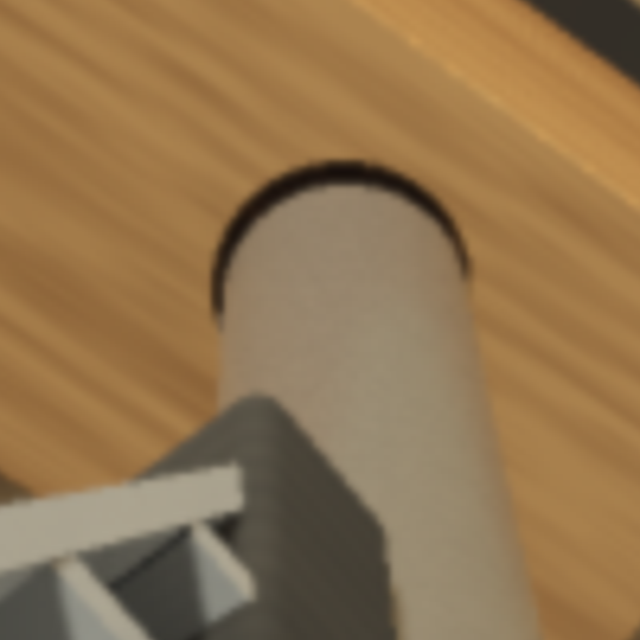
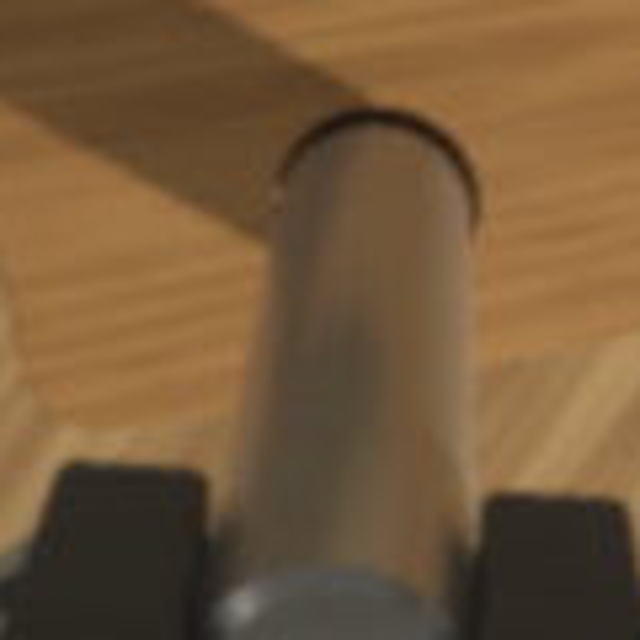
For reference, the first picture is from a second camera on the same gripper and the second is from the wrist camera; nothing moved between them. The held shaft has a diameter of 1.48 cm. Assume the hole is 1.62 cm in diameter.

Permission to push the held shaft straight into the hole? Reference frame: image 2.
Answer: Yes. It's lined up and straight, so push it straight in.
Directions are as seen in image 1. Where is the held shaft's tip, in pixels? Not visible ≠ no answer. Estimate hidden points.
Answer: (344, 298)
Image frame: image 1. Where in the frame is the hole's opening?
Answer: (341, 287)
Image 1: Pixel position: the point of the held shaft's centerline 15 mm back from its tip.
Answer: (351, 382)
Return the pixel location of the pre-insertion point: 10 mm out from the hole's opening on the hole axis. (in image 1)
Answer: (346, 339)
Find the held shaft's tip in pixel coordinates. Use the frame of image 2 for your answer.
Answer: (373, 213)
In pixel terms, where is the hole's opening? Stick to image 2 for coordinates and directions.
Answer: (376, 204)
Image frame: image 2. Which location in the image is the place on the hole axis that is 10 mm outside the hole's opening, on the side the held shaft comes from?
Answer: (372, 247)
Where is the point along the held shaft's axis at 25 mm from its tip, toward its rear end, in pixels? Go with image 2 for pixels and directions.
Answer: (362, 329)
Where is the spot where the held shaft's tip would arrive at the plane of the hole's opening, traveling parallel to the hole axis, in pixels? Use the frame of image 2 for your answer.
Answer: (374, 205)
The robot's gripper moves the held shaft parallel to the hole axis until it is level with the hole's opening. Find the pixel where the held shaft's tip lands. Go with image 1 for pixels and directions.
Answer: (343, 288)
